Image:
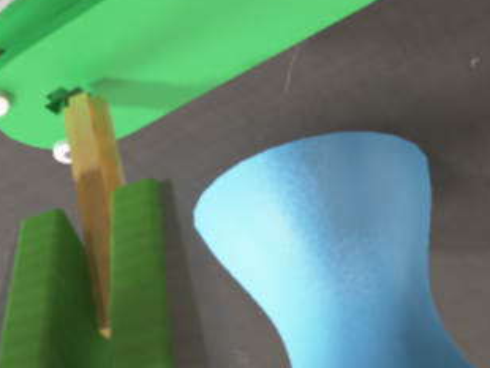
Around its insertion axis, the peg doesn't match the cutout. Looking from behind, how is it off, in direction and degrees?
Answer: Clockwise by 15°
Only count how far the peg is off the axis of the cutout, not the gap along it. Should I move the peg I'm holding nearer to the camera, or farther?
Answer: I should move it farther.
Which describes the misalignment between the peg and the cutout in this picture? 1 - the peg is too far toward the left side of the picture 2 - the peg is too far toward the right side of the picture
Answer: 2
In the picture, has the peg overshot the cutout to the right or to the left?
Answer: It has overshot to the right.
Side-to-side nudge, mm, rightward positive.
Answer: -3 mm
